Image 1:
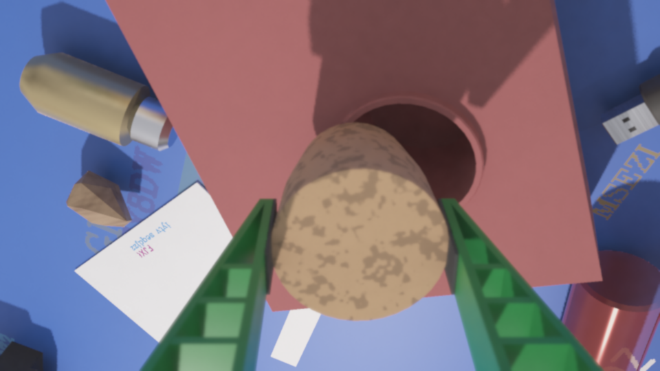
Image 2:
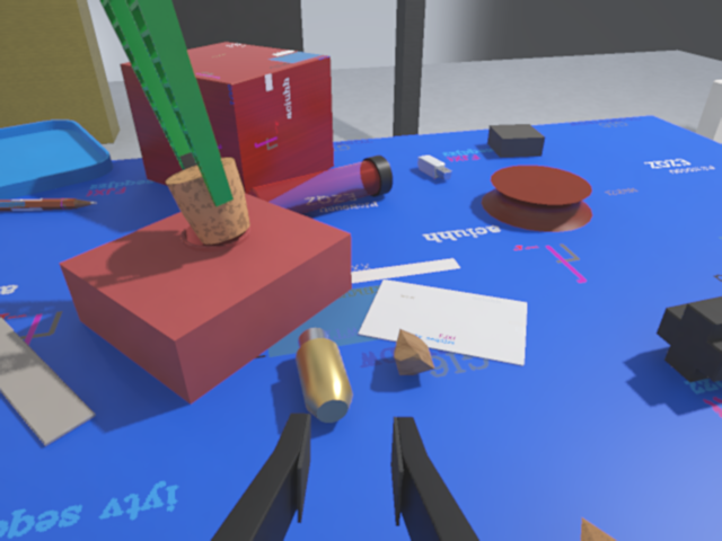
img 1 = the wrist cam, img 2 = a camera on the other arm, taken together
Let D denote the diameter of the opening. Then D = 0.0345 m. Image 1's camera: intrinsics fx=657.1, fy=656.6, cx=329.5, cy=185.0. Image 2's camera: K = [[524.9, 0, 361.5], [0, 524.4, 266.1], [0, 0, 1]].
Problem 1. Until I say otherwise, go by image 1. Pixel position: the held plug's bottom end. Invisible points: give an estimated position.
[353, 173]

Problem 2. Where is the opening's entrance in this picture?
[405, 164]

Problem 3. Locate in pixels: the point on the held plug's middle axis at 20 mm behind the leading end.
[356, 212]

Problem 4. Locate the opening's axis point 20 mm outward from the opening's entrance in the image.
[393, 212]

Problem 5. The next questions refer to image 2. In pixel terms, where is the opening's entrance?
[215, 230]

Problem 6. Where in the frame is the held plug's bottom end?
[225, 232]

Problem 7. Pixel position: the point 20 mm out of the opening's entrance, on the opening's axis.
[210, 198]

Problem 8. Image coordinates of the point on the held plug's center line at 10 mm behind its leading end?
[218, 215]

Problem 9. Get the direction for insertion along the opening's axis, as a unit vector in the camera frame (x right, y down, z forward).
[0.00, 0.84, 0.54]

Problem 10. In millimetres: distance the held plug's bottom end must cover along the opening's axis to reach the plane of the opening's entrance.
4.0 mm

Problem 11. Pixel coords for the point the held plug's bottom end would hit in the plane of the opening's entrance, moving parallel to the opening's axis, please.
[226, 238]

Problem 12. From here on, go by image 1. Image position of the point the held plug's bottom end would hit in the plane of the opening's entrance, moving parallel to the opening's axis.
[357, 165]

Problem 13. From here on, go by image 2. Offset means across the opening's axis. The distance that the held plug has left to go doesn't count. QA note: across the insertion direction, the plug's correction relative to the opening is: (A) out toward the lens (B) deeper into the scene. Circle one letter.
B

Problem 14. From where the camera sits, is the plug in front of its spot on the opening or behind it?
in front

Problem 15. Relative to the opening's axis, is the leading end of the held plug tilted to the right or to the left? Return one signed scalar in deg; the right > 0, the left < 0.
12

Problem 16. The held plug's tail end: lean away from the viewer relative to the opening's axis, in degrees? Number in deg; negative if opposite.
11
